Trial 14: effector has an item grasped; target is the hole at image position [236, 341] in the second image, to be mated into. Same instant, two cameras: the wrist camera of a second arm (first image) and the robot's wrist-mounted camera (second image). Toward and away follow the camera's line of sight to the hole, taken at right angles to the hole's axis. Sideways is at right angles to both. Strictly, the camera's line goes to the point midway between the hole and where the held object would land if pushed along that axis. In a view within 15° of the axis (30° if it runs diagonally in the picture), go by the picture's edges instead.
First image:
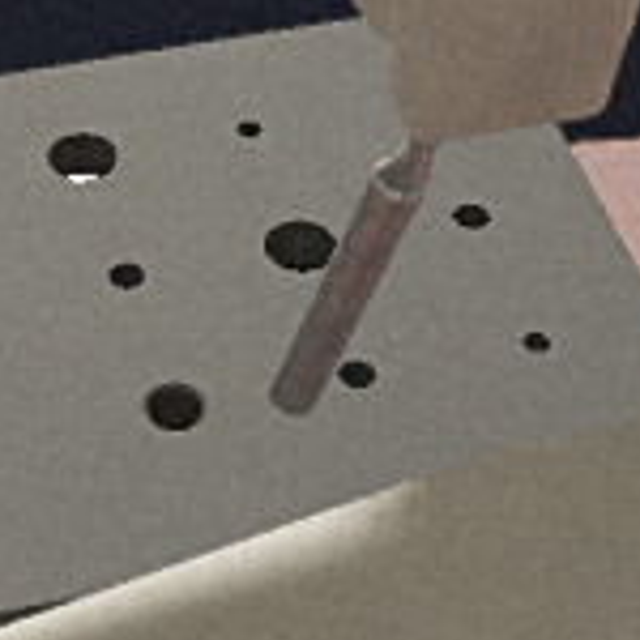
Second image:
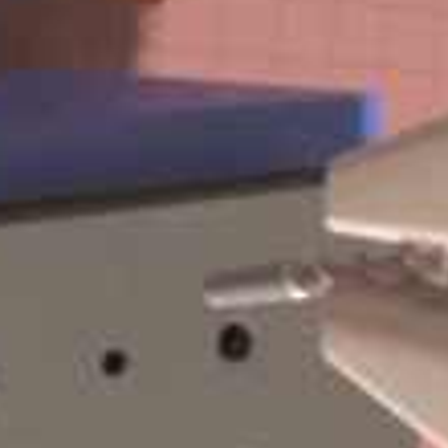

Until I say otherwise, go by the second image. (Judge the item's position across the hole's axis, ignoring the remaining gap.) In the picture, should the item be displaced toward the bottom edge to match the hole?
Yes
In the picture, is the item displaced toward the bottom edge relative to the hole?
No
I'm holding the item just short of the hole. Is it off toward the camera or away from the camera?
It's off toward the camera.
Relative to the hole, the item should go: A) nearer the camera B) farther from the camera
B
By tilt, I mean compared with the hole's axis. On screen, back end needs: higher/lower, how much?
Lower, 6.5°
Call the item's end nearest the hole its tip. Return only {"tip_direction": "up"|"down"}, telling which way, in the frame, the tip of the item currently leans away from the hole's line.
{"tip_direction": "down"}
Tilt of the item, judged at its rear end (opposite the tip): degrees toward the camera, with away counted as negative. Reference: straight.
12.0°
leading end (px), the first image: x=291, y=398
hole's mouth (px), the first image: x=174, y=407
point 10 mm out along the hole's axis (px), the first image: x=180, y=308
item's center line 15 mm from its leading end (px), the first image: x=357, y=266
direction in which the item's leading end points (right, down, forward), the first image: [-0.15, 0.53, 0.83]
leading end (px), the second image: x=216, y=288
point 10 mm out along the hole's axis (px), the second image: x=284, y=357
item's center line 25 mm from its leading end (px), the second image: x=308, y=277
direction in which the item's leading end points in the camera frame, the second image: [-0.47, 0.21, 0.86]
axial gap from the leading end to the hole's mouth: 7.3 mm
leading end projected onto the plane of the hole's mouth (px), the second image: x=183, y=278
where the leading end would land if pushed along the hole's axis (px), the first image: x=283, y=468
